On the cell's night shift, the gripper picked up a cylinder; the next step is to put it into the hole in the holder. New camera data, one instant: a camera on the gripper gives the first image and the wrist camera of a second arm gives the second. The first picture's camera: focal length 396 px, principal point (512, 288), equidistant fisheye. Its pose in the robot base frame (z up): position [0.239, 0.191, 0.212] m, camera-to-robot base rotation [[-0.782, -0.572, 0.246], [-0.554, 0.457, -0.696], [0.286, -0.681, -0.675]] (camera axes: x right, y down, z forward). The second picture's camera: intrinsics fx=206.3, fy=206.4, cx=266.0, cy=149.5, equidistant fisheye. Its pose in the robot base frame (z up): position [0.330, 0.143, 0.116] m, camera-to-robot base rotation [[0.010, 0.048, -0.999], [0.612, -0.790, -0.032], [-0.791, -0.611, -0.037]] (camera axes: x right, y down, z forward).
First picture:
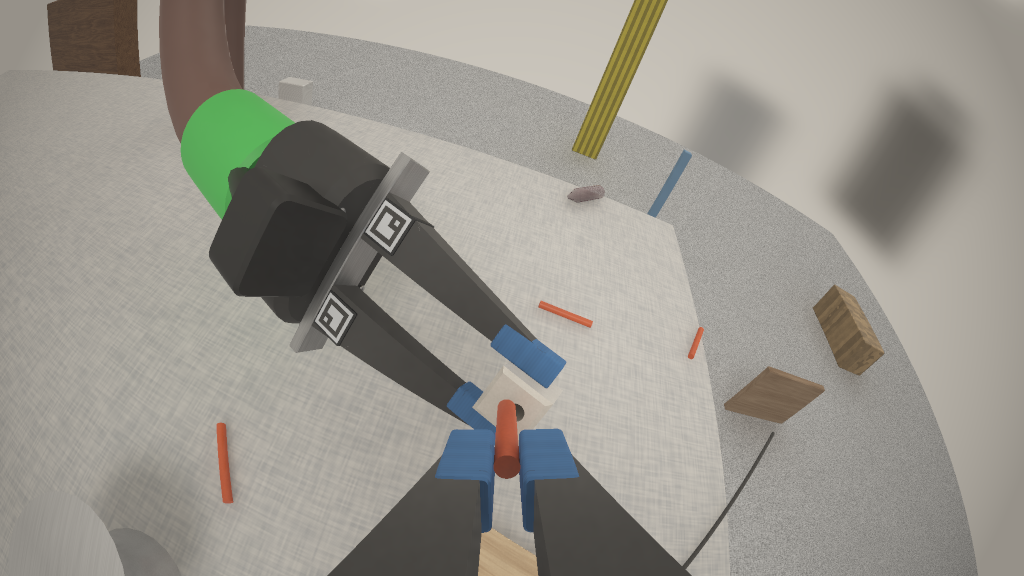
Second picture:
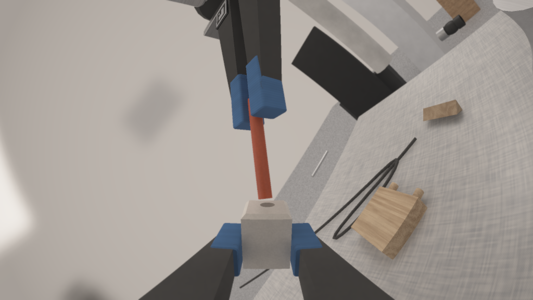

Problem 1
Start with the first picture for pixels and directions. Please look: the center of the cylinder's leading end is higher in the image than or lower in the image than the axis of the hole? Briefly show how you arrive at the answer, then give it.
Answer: Tip at (506, 407), hole at (515, 412)
Gap along the axis ≈ 3.6 mm
Pushed straight in, it lands at (509, 405)
Its miss has a component of 7.1 px toward the top of the picture
Scale that way ≈ 2.9 px/mm
Offset = 7.1 / 2.9 = 2.4 mm
=> higher

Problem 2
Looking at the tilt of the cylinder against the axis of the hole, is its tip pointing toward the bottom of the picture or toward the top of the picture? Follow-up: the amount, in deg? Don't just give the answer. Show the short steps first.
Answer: Tip at (506, 407)
30 mm back along its center line: (506, 442)
If it were straight, that would be at (473, 434)
The difference has a component of 6.3 px toward the bottom of the picture
At about 3.71 px/mm, that's 6.3 / 3.71 = 1.7 mm
Its back end leans asin(1.7 / 30) = 3° that way, so its tip points toward the top of the picture
=> 3° up

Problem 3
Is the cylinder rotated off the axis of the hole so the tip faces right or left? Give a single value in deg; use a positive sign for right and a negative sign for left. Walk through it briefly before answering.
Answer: Tip at (506, 407)
30 mm back along its center line: (506, 442)
If it were straight, that would be at (473, 434)
The difference has a component of 31.9 px right
At about 3.82 px/mm, that's 31.9 / 3.82 = 8.4 mm
Its back end leans asin(8.4 / 30) = 16° that way, so its tip points left
=> -16

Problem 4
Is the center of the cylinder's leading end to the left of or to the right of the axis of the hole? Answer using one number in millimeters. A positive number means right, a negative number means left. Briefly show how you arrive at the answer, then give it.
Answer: Tip at (506, 407), hole at (515, 412)
Gap along the axis ≈ 3.6 mm
Pushed straight in, it lands at (509, 405)
Its miss has a component of 5.7 px left
Scale that way ≈ 2.94 px/mm
Offset = 5.7 / 2.94 = 1.9 mm
=> -1.9
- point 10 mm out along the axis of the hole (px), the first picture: (506, 420)
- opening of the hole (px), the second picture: (267, 204)
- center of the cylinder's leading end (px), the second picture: (265, 198)
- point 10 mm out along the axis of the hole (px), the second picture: (267, 181)
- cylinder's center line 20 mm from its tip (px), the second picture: (259, 151)
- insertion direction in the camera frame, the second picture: [0.00, 1.00, 0.05]
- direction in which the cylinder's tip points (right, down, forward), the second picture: [0.12, 0.97, -0.21]
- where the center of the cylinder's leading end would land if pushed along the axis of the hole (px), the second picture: (265, 206)
